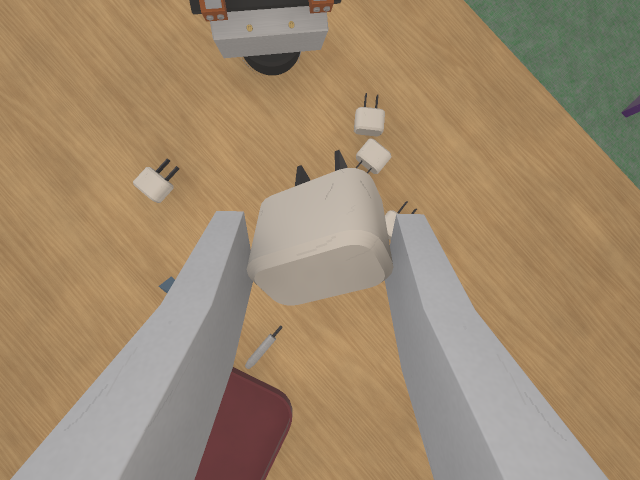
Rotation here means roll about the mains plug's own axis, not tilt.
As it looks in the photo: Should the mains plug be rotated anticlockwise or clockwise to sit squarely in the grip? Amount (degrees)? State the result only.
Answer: 26° clockwise
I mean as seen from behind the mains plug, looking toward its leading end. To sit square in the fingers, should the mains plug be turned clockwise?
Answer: yes
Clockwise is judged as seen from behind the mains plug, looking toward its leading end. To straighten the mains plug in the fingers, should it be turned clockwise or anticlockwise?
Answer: clockwise
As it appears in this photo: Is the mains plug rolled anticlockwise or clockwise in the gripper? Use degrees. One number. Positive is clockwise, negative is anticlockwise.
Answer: -26
